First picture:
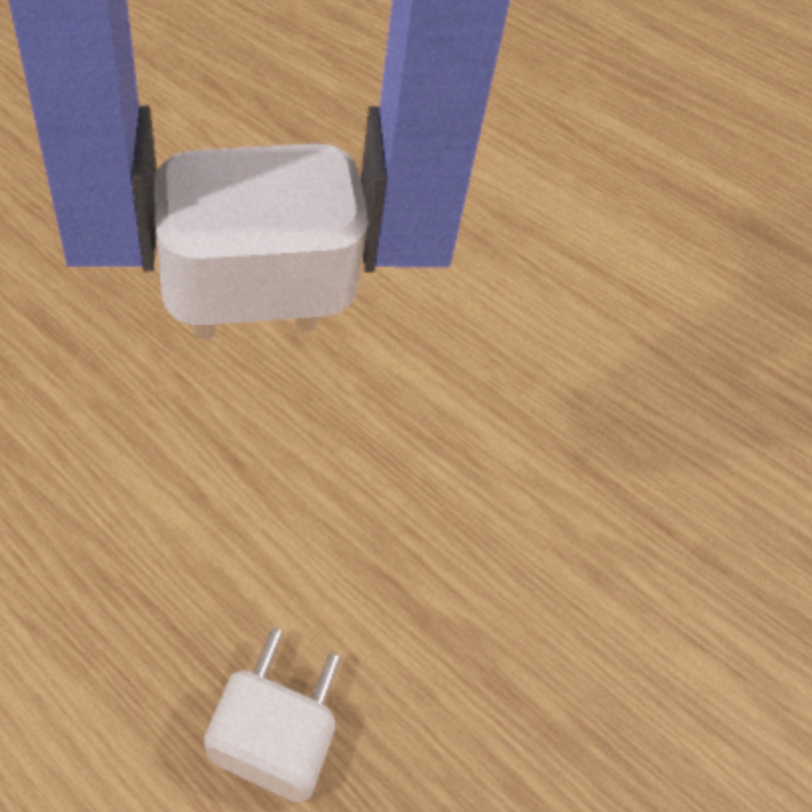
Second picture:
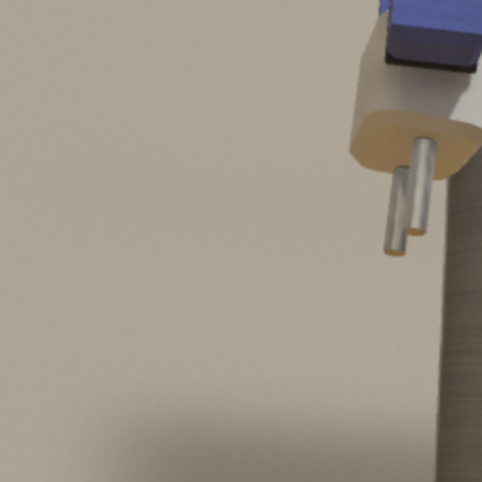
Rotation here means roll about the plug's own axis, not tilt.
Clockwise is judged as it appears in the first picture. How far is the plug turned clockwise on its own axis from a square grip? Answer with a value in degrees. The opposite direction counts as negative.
-6

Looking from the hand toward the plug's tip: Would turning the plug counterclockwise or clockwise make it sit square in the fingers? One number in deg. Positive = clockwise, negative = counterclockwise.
6

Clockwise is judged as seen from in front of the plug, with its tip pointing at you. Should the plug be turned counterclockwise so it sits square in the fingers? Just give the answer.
Yes
